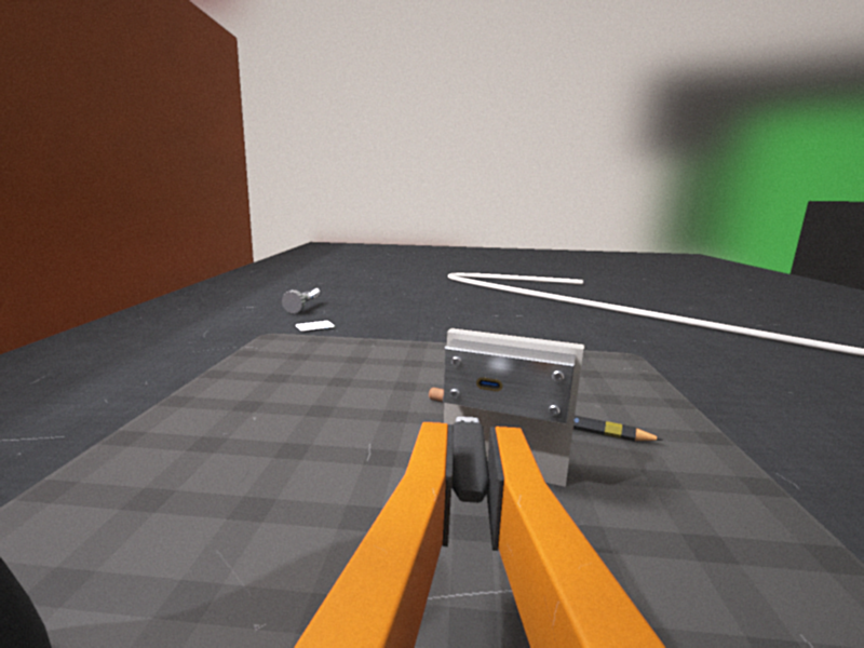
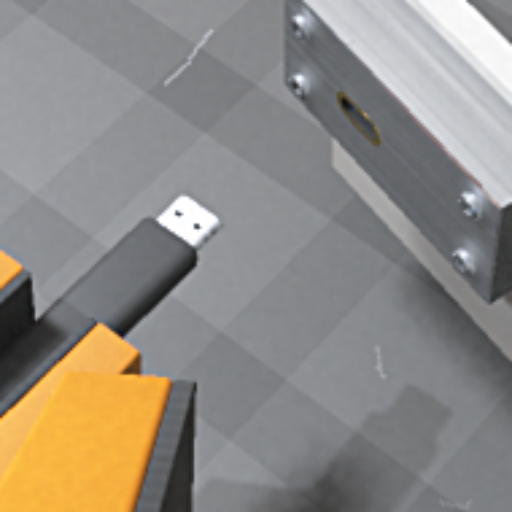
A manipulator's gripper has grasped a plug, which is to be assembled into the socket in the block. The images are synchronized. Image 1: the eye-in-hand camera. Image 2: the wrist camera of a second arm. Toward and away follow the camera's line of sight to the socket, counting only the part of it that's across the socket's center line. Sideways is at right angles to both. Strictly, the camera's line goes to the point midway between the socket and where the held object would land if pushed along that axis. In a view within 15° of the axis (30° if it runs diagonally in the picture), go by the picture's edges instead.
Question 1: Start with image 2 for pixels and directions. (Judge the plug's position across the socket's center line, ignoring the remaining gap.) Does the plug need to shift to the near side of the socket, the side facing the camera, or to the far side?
near
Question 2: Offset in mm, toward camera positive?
-4.1 mm
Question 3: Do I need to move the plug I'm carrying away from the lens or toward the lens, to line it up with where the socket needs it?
I need to move it toward the lens.
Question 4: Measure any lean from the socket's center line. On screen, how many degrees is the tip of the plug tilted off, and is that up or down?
12°, up
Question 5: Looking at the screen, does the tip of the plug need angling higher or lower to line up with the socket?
Lower
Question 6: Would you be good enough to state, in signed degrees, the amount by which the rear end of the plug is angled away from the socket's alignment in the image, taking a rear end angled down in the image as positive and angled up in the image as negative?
+12°
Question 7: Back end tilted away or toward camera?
toward
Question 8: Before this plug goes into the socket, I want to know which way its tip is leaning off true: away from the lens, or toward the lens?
Away from the lens
